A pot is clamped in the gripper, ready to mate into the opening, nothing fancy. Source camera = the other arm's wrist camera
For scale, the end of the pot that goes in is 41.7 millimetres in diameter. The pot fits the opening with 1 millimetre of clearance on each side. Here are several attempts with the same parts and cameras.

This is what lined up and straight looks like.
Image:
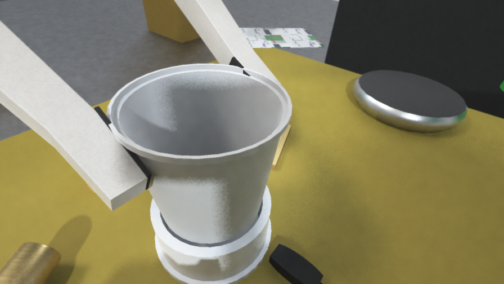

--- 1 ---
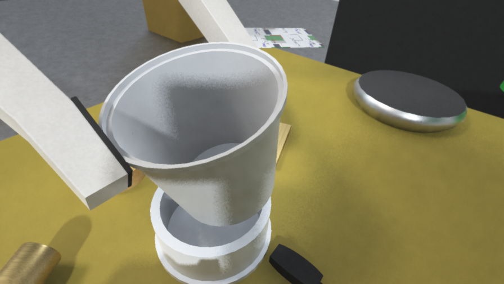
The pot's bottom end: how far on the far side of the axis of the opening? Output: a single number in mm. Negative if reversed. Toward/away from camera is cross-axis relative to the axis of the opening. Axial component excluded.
5.0

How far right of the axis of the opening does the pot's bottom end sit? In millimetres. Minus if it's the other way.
6.6

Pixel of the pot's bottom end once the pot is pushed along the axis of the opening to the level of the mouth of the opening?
[227, 188]

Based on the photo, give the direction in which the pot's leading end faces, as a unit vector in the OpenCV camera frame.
[0.13, 0.64, 0.76]

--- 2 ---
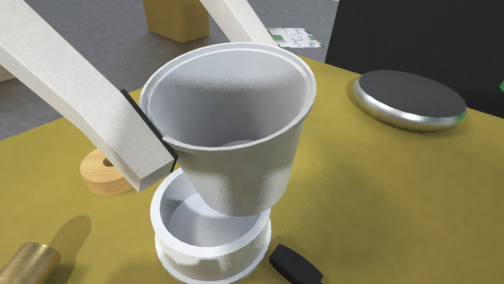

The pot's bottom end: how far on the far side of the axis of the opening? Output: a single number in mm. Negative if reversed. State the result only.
9.5

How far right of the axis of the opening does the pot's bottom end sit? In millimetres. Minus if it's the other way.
13.5

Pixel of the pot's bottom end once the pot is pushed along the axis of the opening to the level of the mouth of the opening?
[242, 181]

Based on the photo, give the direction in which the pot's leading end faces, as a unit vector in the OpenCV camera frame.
[0.07, 0.67, 0.74]

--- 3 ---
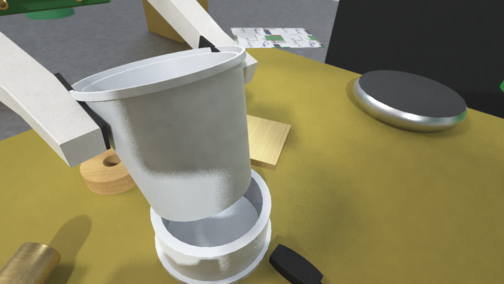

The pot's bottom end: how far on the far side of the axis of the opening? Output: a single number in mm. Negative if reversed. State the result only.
2.0

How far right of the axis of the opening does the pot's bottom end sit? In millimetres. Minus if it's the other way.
-3.7

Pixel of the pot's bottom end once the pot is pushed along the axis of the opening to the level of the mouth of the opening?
[203, 196]

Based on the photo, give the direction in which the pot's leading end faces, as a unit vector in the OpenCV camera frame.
[0.17, 0.87, 0.47]

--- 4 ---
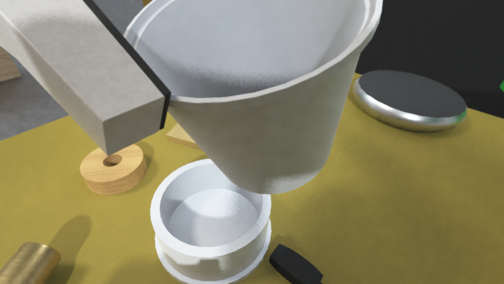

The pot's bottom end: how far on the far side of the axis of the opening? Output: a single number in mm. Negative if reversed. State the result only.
2.2

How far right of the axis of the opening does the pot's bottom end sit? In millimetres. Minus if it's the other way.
22.8

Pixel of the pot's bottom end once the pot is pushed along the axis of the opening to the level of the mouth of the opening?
[264, 195]

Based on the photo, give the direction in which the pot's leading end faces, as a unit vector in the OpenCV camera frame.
[0.20, 0.57, 0.80]

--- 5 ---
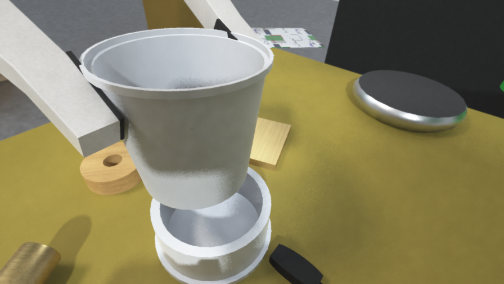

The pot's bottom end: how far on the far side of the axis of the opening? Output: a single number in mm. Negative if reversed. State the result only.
6.8

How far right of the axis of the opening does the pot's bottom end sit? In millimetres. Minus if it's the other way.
-5.0

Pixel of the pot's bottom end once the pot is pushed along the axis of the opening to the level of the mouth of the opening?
[199, 188]

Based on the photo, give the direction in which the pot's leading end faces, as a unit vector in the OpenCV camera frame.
[-0.05, 0.79, 0.61]

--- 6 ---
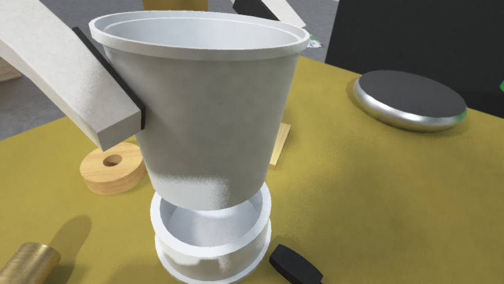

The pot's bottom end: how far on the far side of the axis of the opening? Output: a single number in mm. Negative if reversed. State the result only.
-2.4

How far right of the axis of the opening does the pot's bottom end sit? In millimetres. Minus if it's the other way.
0.2

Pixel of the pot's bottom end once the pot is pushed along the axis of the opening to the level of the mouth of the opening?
[213, 203]

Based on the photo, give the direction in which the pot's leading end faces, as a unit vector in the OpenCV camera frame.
[-0.07, 0.84, 0.54]

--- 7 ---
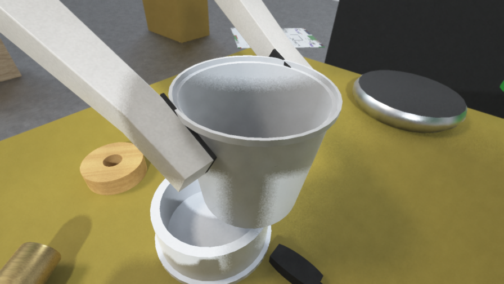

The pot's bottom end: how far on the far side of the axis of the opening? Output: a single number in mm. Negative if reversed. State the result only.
4.4

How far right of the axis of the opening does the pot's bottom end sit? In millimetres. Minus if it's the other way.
16.4

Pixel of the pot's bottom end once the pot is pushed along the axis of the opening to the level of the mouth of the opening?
[249, 190]

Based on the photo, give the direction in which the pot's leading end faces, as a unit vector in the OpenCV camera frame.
[-0.05, 0.77, 0.64]
